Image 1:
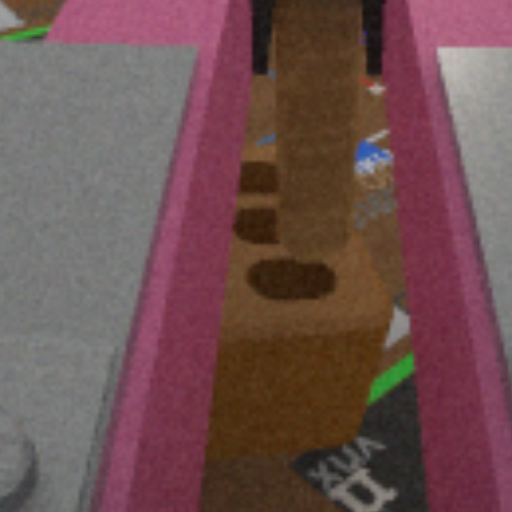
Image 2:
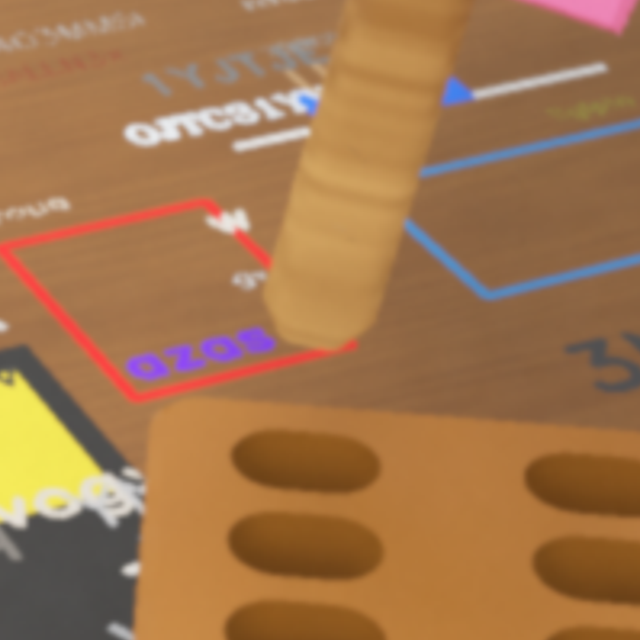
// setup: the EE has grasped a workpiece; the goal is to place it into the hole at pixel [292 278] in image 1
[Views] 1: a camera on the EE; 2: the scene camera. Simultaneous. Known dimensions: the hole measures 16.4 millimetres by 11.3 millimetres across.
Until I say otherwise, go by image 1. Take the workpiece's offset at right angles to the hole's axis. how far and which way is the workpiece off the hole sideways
3.1 mm right
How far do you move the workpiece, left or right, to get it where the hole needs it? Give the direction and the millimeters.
3.1 mm left
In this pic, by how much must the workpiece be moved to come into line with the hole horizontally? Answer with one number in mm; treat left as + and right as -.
+3.1 mm
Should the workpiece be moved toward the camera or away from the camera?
away from the camera
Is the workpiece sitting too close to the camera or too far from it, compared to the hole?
Too close
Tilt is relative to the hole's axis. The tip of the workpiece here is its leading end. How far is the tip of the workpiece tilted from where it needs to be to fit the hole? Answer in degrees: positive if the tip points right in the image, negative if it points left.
+8.4°
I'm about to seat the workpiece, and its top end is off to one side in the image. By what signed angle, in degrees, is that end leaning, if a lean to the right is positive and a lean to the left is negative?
-8.4°
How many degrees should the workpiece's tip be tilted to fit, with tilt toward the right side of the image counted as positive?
-8.4°
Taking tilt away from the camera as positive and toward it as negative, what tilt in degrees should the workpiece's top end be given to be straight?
+2.3°
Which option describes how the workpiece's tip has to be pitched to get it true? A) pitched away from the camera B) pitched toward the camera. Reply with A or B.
B
